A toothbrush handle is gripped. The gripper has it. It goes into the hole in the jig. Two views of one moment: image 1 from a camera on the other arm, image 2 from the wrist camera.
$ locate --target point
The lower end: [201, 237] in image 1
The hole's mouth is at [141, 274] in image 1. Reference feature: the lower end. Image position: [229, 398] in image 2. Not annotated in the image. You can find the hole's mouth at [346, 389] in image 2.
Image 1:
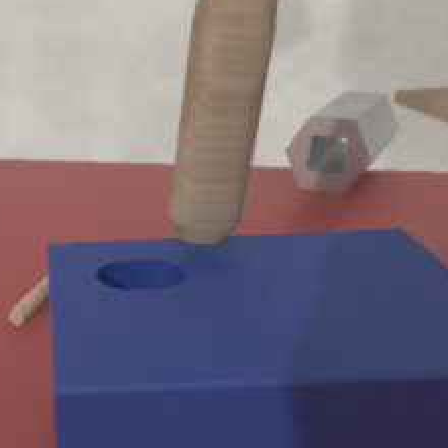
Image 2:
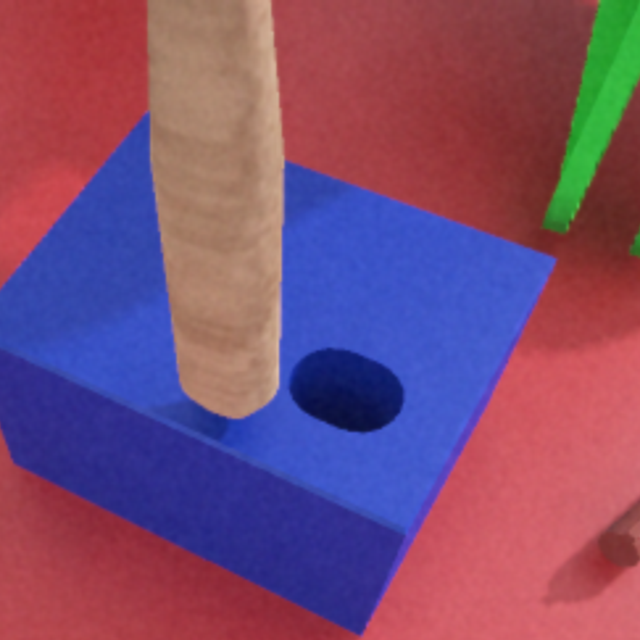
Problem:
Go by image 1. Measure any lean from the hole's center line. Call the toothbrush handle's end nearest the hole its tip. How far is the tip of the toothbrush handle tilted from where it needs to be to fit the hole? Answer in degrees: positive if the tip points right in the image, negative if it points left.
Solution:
-4°
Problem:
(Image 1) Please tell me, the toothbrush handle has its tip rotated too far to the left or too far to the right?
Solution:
Too far to the left.
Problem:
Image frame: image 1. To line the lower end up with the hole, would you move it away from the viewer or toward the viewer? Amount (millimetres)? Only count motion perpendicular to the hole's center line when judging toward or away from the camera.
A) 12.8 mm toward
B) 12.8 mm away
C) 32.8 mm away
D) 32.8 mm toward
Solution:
A
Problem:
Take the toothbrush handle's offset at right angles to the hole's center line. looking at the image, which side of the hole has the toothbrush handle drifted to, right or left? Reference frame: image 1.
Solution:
right
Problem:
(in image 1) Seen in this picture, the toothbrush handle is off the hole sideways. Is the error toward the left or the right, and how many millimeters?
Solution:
Toward the right, 10.8 mm
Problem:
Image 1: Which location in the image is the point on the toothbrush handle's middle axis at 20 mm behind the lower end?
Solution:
[217, 132]
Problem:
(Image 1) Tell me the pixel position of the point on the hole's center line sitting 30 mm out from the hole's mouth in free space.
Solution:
[146, 102]
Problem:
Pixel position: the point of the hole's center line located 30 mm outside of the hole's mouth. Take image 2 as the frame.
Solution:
[386, 213]
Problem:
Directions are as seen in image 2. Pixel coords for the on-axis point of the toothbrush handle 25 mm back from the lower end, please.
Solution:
[221, 252]
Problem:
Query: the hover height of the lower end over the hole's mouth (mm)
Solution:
2.1 mm
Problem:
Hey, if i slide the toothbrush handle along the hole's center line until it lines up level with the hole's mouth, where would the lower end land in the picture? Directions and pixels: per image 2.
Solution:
[229, 407]
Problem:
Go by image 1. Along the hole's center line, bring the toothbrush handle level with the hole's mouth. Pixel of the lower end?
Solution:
[200, 248]
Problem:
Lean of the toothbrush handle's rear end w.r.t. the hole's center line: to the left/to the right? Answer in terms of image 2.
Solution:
left
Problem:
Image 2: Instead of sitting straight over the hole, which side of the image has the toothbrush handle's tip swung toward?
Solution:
Right
